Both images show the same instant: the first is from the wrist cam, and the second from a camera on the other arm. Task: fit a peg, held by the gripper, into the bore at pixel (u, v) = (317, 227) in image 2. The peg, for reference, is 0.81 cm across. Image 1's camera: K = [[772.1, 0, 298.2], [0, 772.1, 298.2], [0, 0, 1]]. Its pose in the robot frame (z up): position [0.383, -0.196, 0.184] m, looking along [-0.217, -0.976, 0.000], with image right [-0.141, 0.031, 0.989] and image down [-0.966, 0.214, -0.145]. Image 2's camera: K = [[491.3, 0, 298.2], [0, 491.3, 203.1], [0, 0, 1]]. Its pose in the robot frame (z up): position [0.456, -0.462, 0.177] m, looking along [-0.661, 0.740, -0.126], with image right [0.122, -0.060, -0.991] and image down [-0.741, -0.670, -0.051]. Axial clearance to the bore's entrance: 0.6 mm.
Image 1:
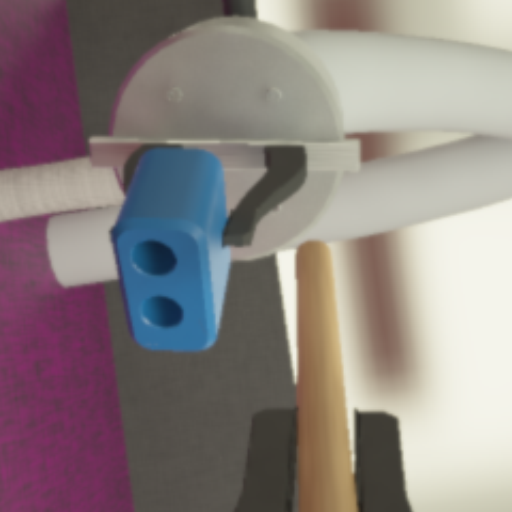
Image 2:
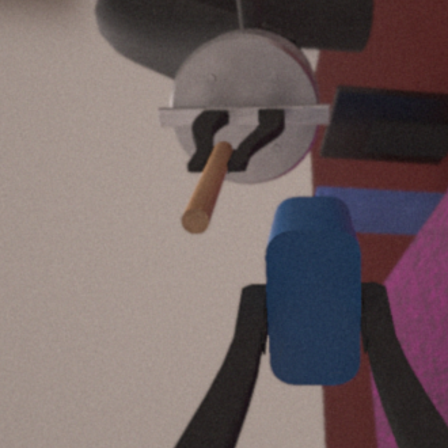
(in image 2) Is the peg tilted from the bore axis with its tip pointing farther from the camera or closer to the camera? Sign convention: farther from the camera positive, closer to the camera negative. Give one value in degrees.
5
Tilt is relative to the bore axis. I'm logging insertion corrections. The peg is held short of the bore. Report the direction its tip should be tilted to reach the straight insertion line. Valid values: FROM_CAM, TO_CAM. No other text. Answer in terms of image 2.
TO_CAM
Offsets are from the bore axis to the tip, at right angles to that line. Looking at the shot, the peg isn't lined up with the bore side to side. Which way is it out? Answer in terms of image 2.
Left
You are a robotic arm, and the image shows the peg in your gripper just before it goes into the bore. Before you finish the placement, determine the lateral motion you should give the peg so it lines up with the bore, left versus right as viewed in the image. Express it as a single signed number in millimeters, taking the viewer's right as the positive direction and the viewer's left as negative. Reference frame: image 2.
+33.3 mm
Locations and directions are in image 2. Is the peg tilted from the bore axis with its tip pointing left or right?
right
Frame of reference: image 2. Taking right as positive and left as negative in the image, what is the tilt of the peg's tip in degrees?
5°
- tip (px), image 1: (313, 256)
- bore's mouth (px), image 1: (153, 259)
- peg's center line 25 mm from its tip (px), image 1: (317, 322)
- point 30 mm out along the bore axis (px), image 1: (124, 354)
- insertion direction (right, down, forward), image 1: [0.04, -0.64, 0.77]
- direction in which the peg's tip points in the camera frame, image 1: [-0.01, -0.54, 0.84]
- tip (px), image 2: (195, 221)
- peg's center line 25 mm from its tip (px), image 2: (207, 191)
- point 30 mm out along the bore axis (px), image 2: (316, 200)
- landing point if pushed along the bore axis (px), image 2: (194, 222)
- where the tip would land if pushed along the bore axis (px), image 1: (313, 254)
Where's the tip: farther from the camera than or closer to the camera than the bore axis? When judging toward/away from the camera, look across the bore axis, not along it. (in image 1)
closer
